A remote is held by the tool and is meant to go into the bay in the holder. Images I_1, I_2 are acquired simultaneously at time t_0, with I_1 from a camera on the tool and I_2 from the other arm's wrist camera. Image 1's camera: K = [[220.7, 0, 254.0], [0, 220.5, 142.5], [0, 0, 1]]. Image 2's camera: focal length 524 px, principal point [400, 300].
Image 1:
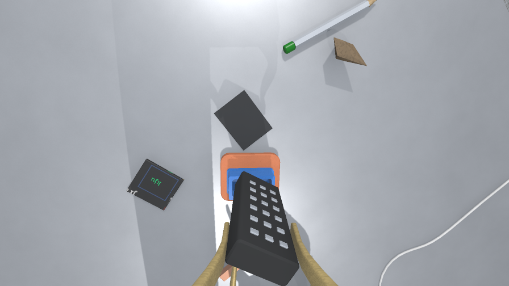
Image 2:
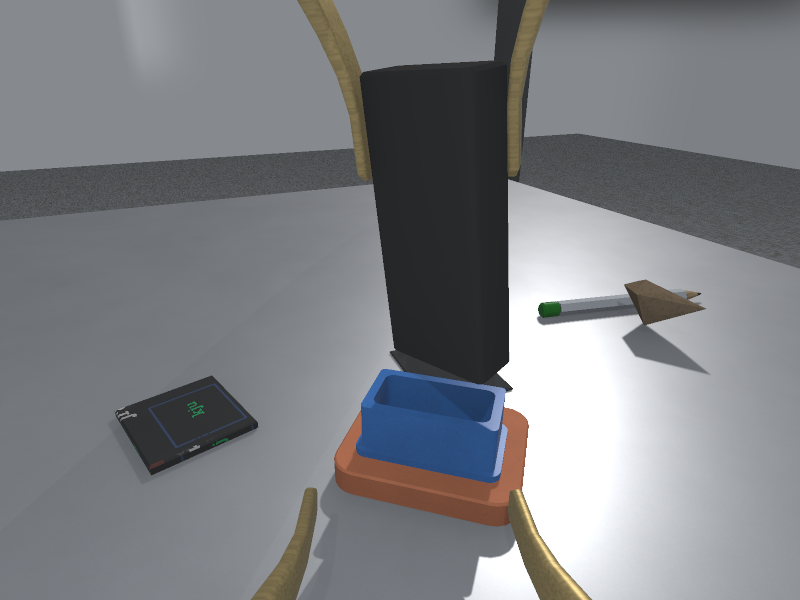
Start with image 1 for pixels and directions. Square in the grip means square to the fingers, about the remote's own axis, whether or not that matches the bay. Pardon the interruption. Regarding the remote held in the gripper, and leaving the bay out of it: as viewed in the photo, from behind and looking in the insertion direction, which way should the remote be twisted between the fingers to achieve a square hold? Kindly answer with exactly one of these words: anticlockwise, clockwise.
anticlockwise

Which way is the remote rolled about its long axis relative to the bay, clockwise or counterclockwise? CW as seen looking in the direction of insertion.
clockwise

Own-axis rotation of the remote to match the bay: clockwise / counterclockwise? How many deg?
27° counterclockwise

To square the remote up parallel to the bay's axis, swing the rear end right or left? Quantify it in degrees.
6° right

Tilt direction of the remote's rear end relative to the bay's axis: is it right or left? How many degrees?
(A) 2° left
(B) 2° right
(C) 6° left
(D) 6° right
C

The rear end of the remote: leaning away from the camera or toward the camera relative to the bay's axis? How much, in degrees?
3° away

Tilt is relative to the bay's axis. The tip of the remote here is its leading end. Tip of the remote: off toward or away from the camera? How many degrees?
Toward, 3°

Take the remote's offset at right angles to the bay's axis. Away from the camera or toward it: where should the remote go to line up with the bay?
Away from it

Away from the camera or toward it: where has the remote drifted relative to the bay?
Toward it
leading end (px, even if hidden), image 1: [256, 186]
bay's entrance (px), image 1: [252, 187]
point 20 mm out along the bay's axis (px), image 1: [254, 196]
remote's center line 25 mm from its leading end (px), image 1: [258, 201]
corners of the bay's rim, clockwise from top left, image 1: [232, 179], [271, 178], [271, 195], [231, 197]
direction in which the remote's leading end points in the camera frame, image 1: [-0.02, -0.28, 0.96]
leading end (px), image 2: [449, 356]
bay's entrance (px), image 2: [434, 397]
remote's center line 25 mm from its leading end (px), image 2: [444, 288]
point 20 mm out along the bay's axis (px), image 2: [437, 344]
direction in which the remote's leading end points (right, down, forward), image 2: [0.10, 0.88, 0.46]
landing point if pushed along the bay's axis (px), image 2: [447, 387]
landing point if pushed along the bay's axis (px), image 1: [255, 181]
